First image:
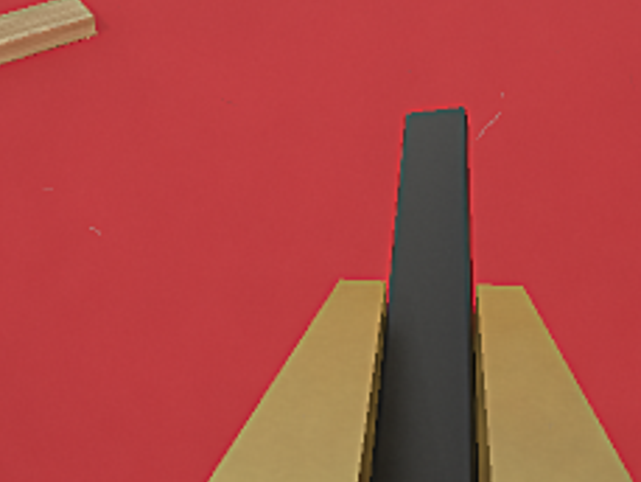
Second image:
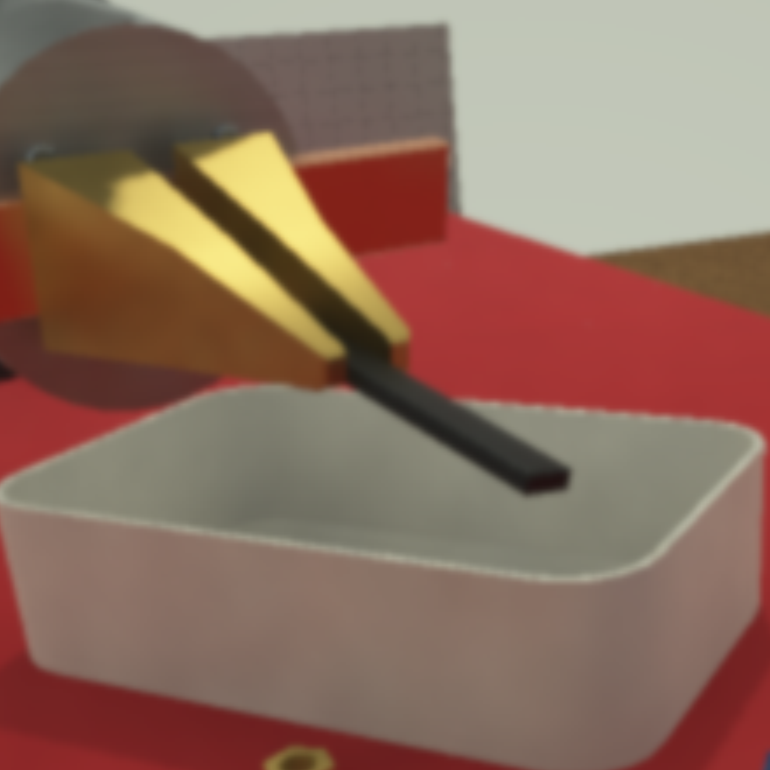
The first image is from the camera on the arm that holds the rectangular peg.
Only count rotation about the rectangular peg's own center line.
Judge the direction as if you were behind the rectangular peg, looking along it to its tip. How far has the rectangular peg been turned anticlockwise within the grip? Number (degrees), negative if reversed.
10
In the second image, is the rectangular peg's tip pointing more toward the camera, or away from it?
toward
